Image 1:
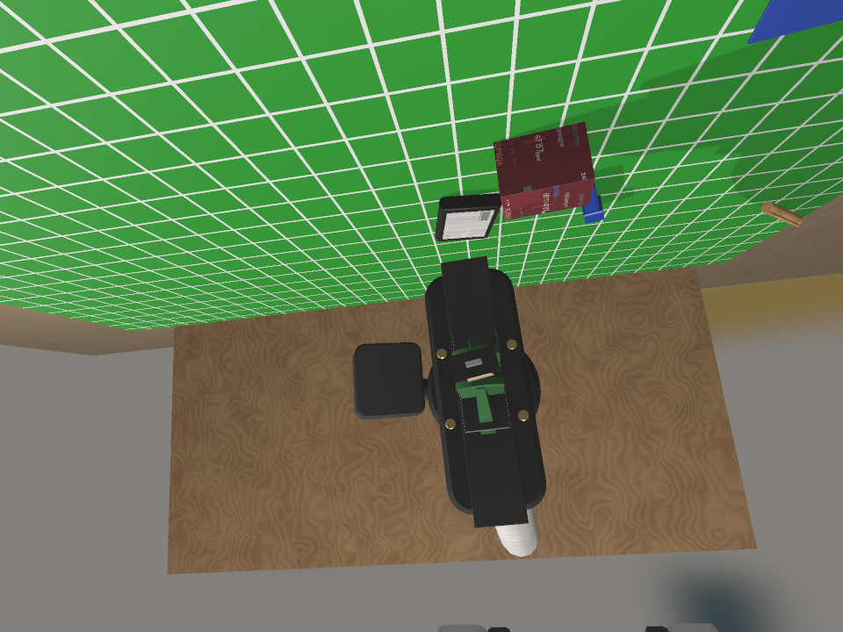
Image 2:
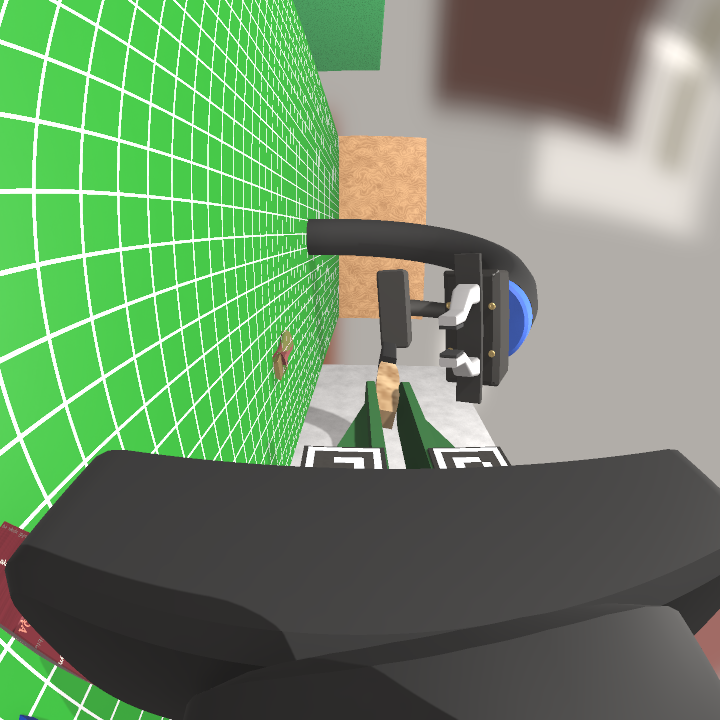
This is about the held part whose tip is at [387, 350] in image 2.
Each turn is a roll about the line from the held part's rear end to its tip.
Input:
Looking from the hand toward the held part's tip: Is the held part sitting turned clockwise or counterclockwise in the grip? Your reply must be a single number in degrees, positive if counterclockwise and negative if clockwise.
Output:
-7.4

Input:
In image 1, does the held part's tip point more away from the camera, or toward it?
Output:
Toward
